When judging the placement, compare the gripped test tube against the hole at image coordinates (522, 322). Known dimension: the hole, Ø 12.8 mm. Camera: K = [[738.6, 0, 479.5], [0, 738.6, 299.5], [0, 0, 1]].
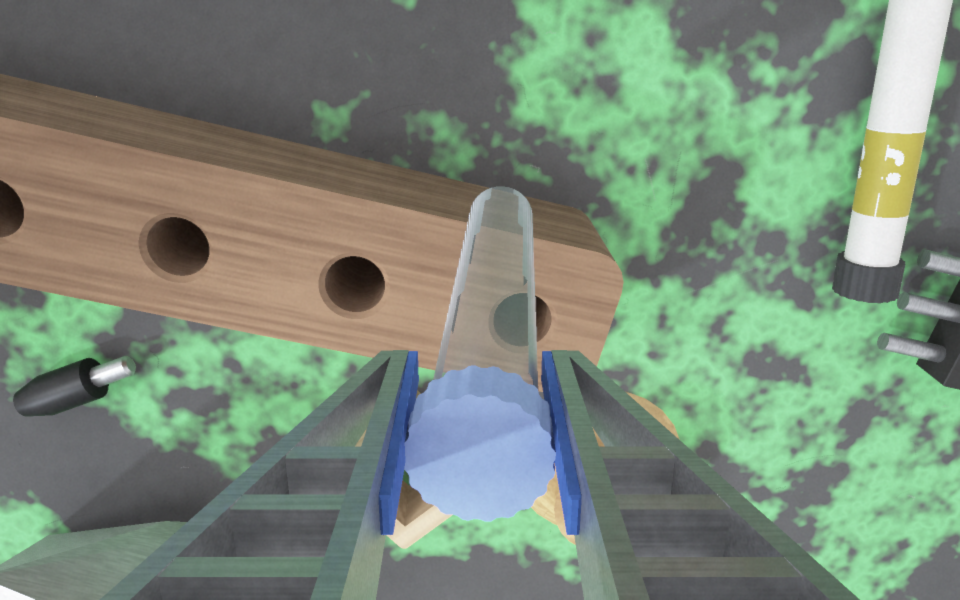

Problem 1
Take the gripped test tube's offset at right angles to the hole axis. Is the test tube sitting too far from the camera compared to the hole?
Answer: No
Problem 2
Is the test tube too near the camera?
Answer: Yes
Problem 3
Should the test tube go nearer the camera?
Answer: No
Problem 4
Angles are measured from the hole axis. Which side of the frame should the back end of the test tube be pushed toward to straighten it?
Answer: Right
